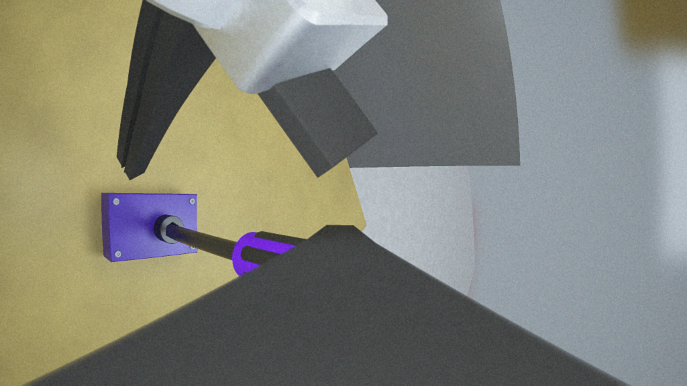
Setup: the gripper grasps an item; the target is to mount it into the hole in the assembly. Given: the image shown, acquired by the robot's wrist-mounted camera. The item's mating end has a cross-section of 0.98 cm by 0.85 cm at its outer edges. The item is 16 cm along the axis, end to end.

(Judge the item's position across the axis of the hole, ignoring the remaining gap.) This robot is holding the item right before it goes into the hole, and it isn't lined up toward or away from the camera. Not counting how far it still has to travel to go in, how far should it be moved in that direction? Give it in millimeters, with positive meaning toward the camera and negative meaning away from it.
-5.7 mm
